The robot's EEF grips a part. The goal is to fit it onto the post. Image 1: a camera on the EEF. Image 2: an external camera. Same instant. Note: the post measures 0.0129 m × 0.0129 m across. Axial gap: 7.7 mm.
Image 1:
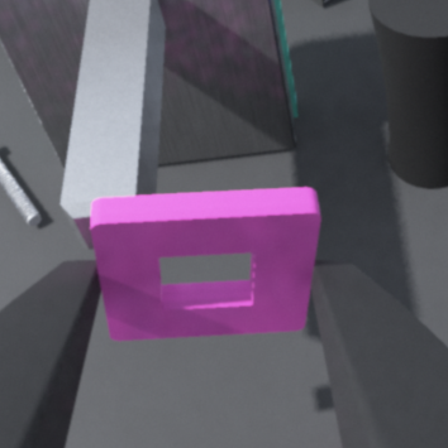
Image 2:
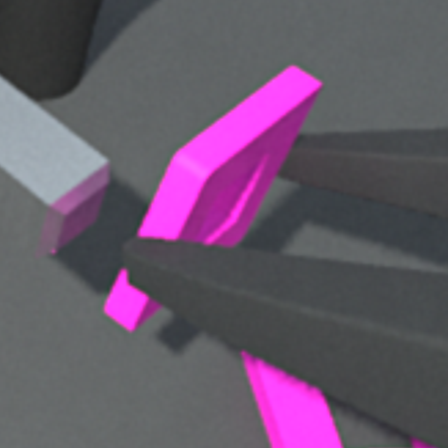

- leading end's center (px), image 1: [205, 256]
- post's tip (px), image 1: [107, 231]
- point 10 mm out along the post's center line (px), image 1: [102, 281]
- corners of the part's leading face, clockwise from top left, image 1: [90, 197], [317, 185], [300, 306], [111, 316]
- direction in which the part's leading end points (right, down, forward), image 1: [-0.06, -0.75, 0.66]
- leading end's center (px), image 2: [198, 189]
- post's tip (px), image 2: [80, 217]
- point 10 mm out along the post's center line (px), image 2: [134, 261]
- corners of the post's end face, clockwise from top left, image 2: [65, 214], [107, 182], [95, 220], [54, 252]
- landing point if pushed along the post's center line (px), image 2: [156, 157]
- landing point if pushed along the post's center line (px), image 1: [205, 218]

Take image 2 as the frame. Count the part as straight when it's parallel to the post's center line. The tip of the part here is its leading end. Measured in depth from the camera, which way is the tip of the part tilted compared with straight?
Toward the camera

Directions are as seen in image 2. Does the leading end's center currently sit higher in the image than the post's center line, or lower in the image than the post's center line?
higher

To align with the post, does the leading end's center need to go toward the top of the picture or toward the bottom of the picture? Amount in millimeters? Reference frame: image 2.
down, 13.9 mm

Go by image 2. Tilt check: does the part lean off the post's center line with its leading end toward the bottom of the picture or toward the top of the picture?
down

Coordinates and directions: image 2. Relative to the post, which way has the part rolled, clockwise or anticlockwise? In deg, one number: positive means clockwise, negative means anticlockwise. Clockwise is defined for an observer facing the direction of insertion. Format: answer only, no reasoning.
10.4

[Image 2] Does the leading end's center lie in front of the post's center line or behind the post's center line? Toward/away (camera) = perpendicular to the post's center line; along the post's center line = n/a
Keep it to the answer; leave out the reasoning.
behind

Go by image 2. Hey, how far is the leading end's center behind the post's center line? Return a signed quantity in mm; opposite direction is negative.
9.9
